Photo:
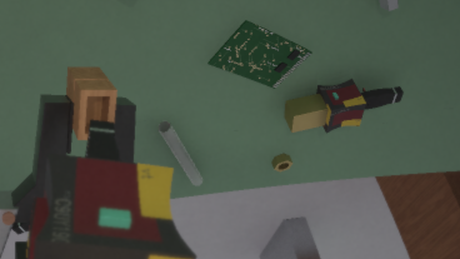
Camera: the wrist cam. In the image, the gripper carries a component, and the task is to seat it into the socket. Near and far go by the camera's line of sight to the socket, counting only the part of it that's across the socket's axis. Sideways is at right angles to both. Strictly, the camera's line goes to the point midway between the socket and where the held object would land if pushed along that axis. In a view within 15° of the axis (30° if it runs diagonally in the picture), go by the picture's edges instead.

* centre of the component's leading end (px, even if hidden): [99, 139]
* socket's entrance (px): [97, 115]
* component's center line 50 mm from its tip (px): [102, 242]
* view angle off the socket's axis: 23 degrees
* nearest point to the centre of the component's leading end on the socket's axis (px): [109, 136]
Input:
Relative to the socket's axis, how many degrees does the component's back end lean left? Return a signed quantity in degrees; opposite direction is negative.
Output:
10
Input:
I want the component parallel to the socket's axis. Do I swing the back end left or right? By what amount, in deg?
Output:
right, 10 degrees
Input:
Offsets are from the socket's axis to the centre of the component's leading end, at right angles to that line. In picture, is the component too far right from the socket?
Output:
No
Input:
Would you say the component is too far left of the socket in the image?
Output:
Yes
